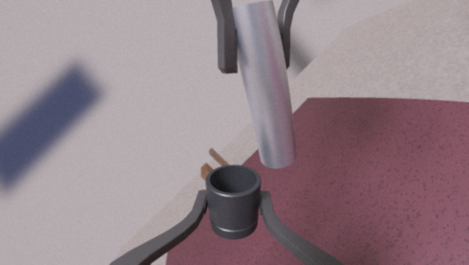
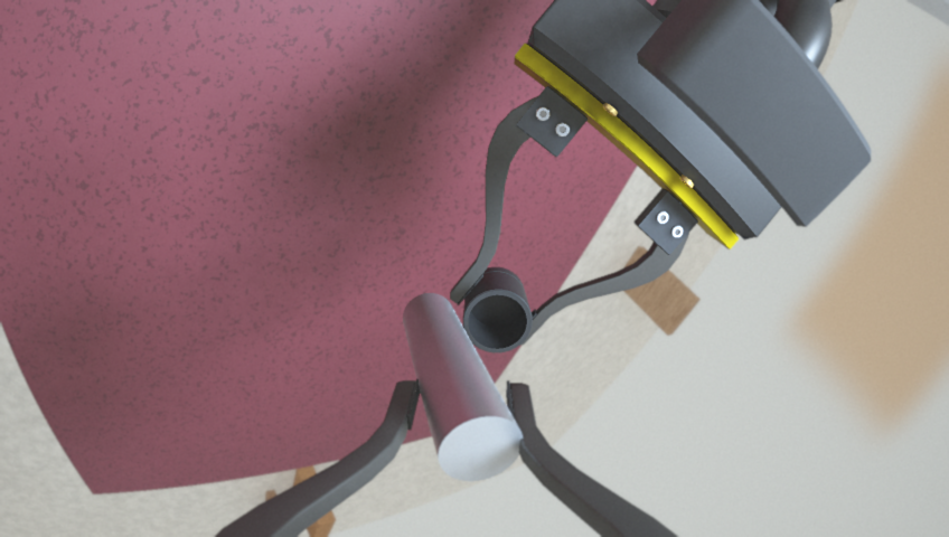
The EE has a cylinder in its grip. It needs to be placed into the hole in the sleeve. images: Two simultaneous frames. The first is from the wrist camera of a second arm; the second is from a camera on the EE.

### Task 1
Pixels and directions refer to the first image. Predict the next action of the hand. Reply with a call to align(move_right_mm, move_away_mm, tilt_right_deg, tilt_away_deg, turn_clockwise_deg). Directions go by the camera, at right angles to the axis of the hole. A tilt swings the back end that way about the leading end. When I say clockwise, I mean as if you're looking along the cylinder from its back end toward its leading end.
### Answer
align(-20.0, -12.4, 12, 10, 0)
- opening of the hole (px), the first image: [233, 178]
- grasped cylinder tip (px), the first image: [278, 156]
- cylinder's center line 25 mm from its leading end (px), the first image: [270, 108]
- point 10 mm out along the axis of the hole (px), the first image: [232, 158]
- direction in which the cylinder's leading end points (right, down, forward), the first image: [0.24, 0.84, 0.49]
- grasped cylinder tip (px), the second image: [428, 317]
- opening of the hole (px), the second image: [497, 322]
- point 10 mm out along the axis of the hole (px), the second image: [498, 335]
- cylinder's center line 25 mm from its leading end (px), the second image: [442, 353]
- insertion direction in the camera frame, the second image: [0.01, -0.29, 0.96]
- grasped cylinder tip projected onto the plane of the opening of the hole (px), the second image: [430, 311]
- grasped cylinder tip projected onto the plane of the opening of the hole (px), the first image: [277, 165]
